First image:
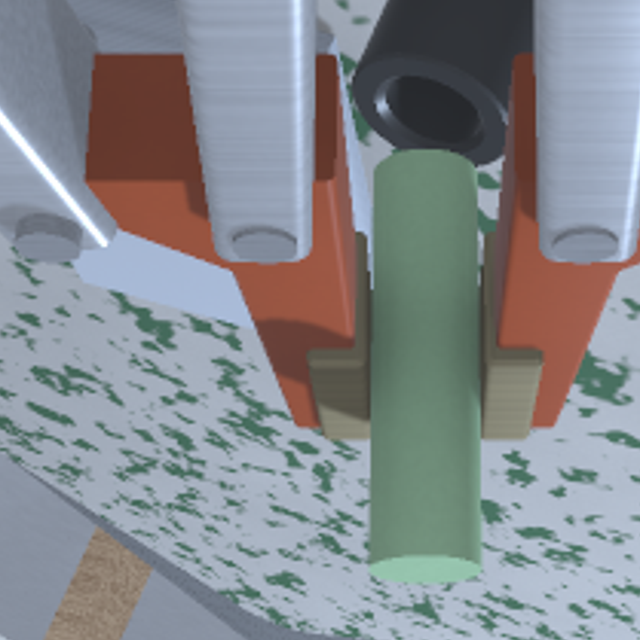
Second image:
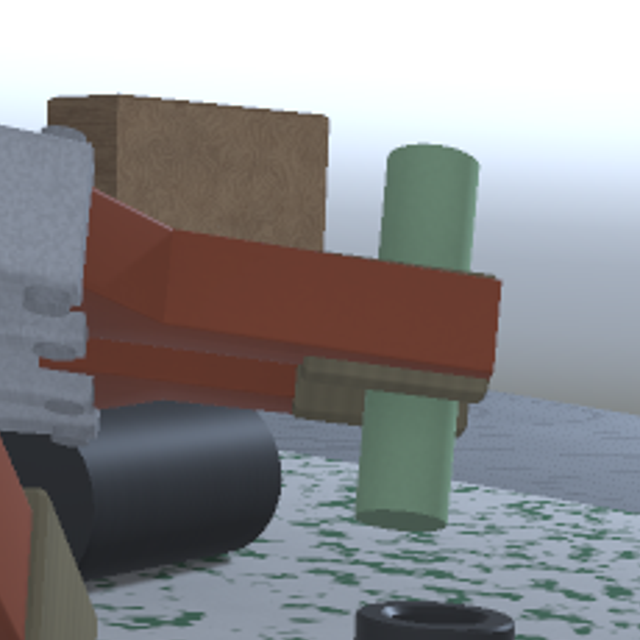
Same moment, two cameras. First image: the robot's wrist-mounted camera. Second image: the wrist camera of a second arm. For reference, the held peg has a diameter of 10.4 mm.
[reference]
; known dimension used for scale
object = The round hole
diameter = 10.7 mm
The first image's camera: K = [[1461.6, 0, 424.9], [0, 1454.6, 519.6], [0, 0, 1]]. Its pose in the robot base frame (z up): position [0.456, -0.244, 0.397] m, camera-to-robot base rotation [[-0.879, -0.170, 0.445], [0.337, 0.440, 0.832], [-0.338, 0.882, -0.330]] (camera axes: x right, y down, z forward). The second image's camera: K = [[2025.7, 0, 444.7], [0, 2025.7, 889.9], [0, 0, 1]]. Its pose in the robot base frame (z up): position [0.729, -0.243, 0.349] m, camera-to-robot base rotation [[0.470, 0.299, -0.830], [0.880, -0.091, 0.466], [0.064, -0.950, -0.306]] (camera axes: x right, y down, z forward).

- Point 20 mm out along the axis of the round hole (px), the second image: (447, 432)
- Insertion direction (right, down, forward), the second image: [-0.06, 0.95, 0.31]
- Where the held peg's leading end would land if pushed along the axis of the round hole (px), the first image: (457, 99)
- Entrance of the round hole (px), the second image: (435, 614)
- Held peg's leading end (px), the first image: (425, 175)
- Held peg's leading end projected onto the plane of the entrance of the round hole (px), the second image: (395, 608)

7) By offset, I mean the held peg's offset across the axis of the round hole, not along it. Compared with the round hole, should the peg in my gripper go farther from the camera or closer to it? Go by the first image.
It should go farther from the camera.

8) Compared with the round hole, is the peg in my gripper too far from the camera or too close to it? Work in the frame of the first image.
It's too close to the camera.
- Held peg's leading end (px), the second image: (400, 521)
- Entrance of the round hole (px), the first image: (429, 115)
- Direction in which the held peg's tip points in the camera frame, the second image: [-0.09, 1.00, -0.04]
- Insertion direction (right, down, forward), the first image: [0.34, -0.88, 0.33]
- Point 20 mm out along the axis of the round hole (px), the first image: (362, 272)
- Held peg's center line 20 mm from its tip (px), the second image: (416, 344)

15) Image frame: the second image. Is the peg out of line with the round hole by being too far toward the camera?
No

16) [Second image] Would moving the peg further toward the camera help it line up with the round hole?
Yes
